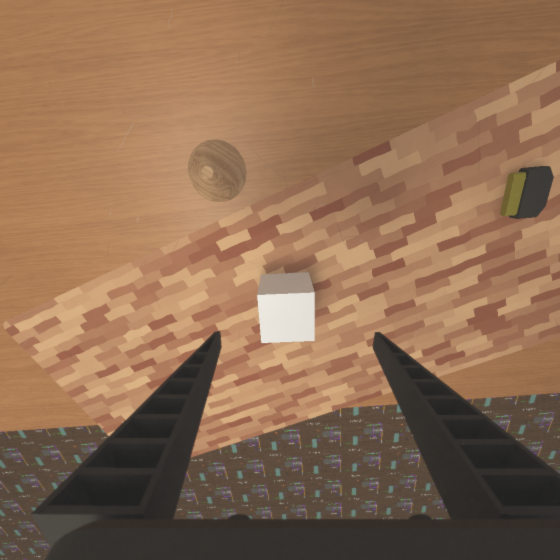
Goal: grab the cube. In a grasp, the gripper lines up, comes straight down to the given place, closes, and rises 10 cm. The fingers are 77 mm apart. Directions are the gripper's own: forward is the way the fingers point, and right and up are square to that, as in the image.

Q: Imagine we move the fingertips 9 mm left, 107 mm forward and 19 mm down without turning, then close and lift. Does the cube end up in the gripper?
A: Yes

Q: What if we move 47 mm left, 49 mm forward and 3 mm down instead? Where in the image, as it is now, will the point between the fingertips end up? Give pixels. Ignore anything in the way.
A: [223, 300]

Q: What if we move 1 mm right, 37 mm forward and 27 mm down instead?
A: [294, 341]

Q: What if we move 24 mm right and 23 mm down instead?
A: [340, 375]

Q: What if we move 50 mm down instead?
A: [294, 412]
